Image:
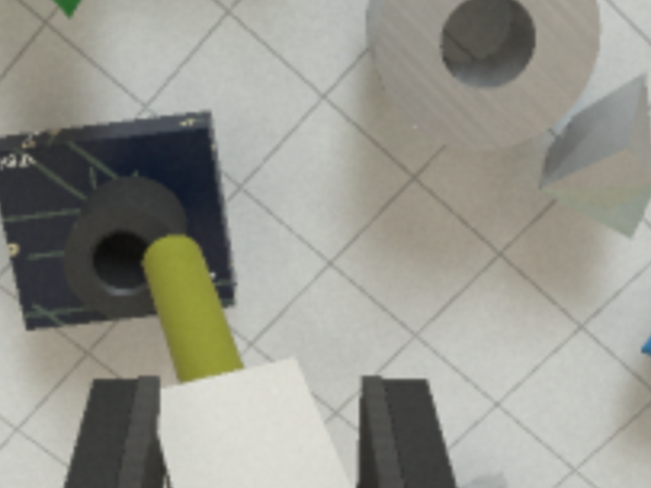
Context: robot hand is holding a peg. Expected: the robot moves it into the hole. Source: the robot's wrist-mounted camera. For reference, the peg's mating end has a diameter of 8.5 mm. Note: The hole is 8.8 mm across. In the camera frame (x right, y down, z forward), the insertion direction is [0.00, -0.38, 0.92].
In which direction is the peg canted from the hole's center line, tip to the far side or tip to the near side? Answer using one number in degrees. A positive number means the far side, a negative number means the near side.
-9
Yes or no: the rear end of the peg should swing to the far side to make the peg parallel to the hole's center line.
No
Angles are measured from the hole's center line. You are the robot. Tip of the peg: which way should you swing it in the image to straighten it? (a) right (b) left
a
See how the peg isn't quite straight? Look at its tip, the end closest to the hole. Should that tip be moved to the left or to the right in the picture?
Right
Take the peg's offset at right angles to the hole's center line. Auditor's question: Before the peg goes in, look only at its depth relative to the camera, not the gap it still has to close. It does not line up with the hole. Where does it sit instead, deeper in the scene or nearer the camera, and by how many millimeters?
Nearer the camera, 3.0 mm
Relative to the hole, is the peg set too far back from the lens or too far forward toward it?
Too far forward toward the lens, 3.0 mm.
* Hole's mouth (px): [123, 263]
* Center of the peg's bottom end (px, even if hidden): [171, 258]
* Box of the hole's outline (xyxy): [92, 234, 153, 291]
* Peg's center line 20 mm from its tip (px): [200, 342]
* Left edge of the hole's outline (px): [93, 256]
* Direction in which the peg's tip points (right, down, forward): [-0.24, -0.57, 0.79]
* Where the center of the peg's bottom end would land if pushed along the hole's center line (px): [172, 254]
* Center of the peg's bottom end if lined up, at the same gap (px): [122, 266]
